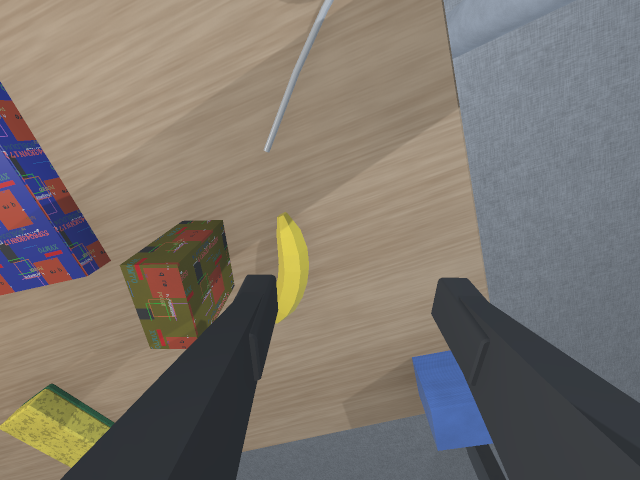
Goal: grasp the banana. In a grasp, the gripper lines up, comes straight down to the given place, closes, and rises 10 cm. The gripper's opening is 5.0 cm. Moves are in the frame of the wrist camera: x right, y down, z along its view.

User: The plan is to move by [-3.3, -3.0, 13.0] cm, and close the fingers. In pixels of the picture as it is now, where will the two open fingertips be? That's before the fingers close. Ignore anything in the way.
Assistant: [261, 224] and [324, 225]

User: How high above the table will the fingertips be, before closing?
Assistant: 1.5 cm

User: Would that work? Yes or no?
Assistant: No

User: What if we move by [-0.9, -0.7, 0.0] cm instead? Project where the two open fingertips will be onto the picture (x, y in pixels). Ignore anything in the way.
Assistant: [250, 271] and [406, 273]

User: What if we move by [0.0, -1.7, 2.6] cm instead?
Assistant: [287, 240] and [407, 242]

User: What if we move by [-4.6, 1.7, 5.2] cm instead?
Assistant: [202, 307] and [300, 309]

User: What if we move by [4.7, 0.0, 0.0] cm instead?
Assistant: [422, 293] and [580, 296]
